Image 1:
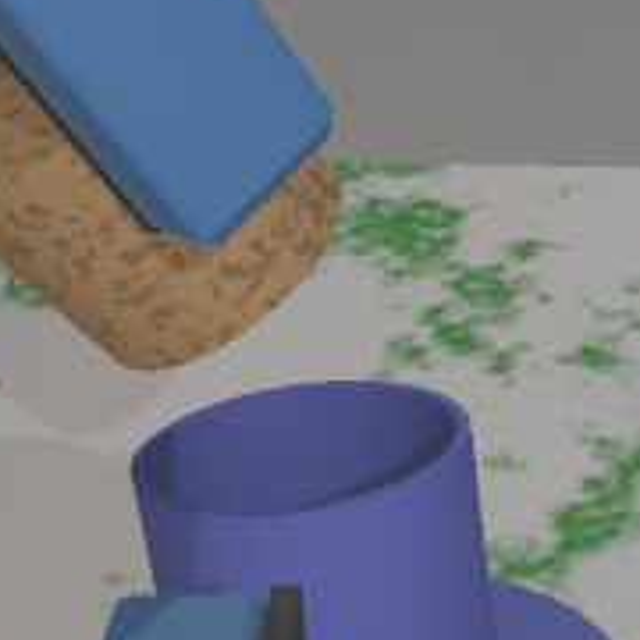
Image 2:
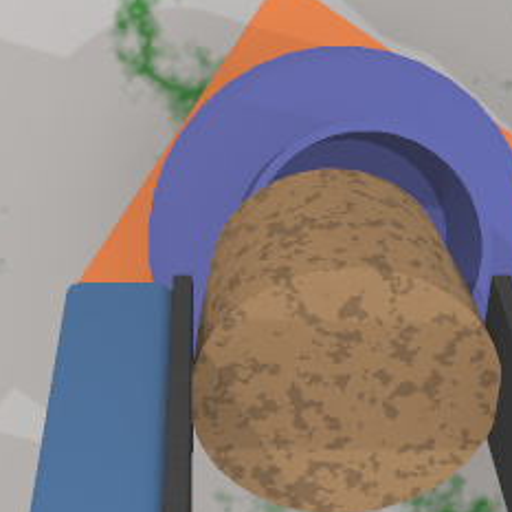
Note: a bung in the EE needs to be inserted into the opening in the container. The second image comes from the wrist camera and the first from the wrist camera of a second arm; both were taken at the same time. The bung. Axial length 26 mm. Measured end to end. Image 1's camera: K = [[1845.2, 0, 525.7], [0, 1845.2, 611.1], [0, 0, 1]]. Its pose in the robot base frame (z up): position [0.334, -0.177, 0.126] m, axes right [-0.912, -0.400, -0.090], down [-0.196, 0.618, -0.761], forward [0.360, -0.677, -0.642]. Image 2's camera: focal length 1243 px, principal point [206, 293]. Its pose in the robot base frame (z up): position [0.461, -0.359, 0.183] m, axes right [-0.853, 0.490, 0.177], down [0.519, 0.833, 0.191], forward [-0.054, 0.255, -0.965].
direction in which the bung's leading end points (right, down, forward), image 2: [0.00, -0.56, 0.83]
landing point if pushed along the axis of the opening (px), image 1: [252, 430]
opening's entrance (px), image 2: [365, 248]

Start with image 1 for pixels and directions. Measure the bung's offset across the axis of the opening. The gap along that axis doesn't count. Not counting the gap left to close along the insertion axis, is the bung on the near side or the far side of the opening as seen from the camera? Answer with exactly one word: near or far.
far

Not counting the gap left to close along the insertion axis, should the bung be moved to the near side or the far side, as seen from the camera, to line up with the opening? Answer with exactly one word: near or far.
near
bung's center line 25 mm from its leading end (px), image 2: [344, 395]
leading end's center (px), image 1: [222, 265]
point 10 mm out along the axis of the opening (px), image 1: [286, 352]

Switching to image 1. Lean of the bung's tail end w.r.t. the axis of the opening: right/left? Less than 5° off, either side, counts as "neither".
left

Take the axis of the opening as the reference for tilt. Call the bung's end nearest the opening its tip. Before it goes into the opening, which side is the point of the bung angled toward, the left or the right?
It's angled toward the right.

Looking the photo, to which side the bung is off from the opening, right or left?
Left

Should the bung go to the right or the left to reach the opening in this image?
The right
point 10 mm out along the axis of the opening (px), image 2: [374, 252]
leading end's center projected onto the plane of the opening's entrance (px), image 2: [313, 263]
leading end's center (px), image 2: [326, 271]
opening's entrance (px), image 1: [301, 443]
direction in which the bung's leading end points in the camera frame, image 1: [0.49, 0.60, 0.63]

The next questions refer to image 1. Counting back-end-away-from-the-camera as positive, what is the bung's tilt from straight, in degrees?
-13 degrees
